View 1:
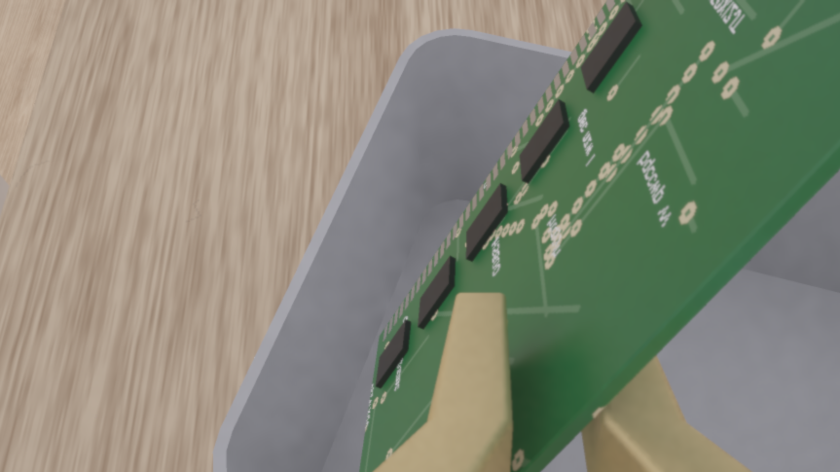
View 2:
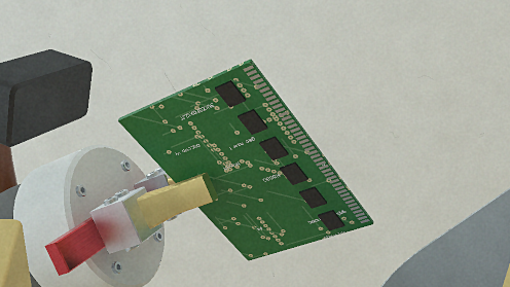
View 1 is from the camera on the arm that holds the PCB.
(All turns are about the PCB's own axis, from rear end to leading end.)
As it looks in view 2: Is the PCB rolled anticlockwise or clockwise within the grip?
Anticlockwise
